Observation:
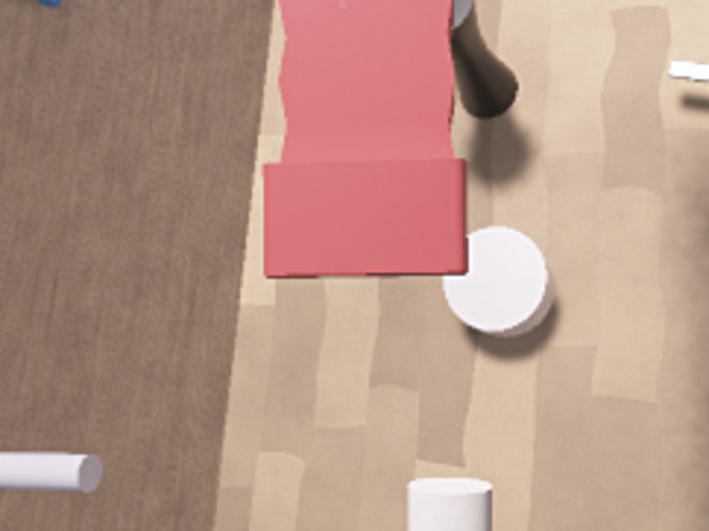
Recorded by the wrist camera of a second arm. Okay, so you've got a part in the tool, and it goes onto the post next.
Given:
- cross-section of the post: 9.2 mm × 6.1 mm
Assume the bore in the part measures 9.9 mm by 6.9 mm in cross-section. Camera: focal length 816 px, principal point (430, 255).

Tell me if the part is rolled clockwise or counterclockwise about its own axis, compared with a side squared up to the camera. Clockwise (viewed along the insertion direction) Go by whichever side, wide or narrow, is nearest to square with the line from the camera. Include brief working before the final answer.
Across its leading end, its midline runs from (281, 278) to (468, 275)
Square to the camera, that would run from (279, 278) to (468, 275)
So it's rolled about 7° clockwise
Answer: clockwise
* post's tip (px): (450, 485)
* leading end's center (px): (374, 276)
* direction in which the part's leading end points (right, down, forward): [0.02, 1.00, -0.03]
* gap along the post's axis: 22.8 mm
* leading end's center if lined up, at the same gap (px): (452, 277)
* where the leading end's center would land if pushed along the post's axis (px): (372, 482)
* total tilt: 3°
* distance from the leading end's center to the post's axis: 8.6 mm
